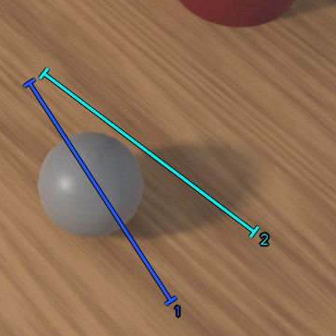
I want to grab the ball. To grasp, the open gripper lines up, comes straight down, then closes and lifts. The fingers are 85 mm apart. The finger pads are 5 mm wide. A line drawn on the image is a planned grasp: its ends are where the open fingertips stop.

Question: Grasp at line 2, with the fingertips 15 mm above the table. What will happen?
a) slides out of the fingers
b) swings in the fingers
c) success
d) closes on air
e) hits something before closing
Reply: d
